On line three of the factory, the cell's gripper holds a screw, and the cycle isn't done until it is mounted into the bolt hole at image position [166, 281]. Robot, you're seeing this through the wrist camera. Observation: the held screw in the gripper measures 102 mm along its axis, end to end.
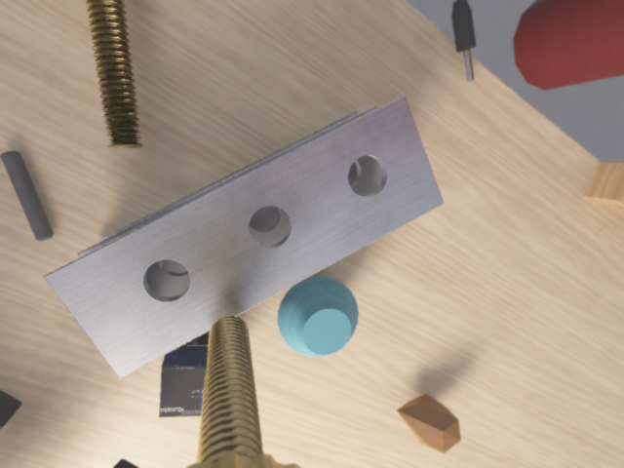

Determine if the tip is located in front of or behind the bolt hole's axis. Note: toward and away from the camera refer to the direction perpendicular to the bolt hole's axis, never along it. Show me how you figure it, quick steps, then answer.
Tip at [229, 332], bolt hole at [166, 281]
Gap along the axis ≈ 6.5 mm
Pushed straight in, it lands at [229, 325]
Its miss has a component of 36.3 px away from the viewer
Scale that way ≈ 2.32 px/mm
Offset = 36.3 / 2.32 = 15.6 mm
Final answer: behind
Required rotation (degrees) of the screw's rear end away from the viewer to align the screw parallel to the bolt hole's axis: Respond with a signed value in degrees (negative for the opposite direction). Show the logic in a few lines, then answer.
If it were straight, the screw would be seen about 26° from end-on
It's seen about 26° from end-on
Its rear end leans 26 - 26 = 0°
Final answer: 0
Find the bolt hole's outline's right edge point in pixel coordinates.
[189, 284]
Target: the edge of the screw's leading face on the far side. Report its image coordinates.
[225, 348]
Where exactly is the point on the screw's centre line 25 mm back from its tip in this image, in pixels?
[229, 365]
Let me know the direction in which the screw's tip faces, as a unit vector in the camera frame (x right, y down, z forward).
[-0.22, -0.20, 0.96]
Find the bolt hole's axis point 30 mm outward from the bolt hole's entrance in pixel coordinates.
[152, 311]
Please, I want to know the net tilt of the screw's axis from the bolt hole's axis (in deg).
0
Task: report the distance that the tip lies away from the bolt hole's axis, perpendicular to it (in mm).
31.7
